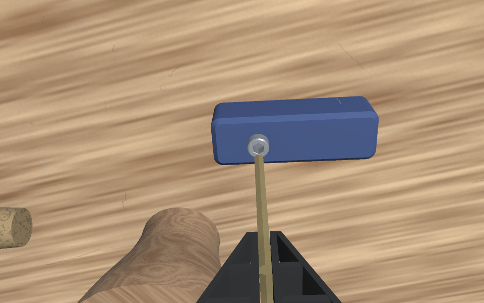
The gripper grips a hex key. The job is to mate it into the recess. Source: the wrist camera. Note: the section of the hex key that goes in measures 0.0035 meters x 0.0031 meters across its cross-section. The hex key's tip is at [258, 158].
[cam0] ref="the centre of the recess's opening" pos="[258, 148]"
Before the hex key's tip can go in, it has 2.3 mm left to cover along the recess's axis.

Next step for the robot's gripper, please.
Tilt the hex key's back end 2 deg nearer to the camera, pivoting on its leading end. Move the hex key 3 mm nearer to the camera. Then slide it straight in.
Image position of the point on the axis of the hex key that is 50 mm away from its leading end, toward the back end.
[264, 258]
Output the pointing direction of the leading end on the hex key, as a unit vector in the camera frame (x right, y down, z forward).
[0.00, -0.49, 0.87]
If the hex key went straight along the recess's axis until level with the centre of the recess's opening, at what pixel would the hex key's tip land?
[258, 155]
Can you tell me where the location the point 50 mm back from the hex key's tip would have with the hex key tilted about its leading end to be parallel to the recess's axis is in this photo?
[262, 252]
